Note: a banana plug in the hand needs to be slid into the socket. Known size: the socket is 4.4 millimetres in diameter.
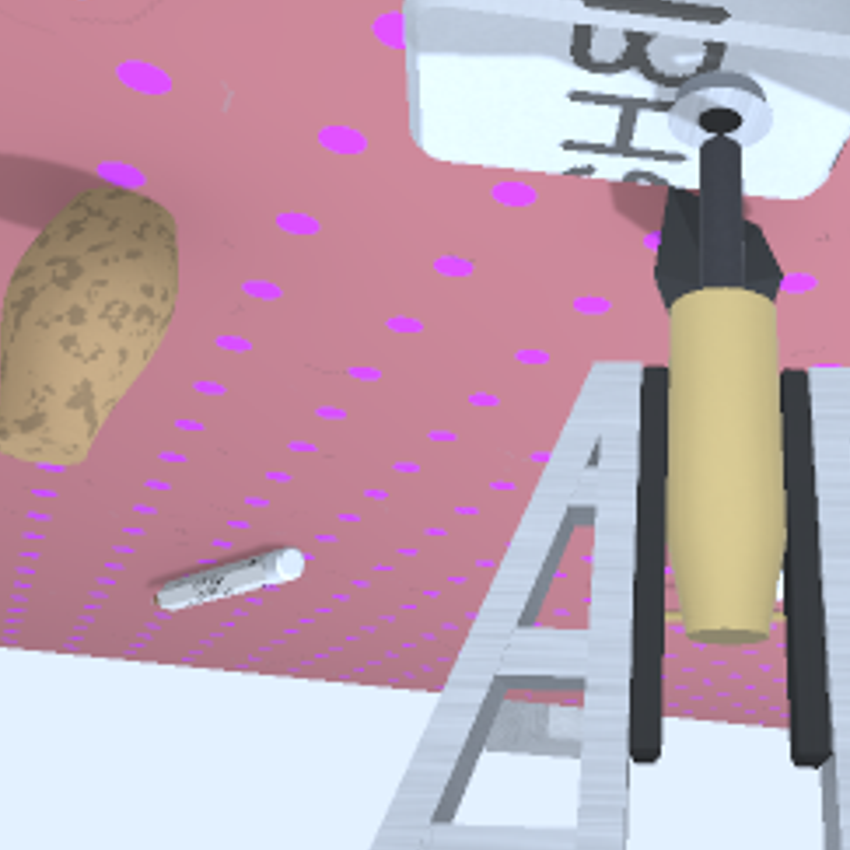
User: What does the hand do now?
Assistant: It's lined up and straight, so guide it straight in.
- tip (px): (720, 144)
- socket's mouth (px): (720, 120)
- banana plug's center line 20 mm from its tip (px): (723, 334)
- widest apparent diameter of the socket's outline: 45 px
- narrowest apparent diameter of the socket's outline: 27 px
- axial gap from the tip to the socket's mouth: 2.8 mm
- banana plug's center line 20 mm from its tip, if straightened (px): (722, 333)
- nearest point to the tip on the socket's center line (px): (720, 144)
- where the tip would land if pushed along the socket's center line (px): (720, 120)
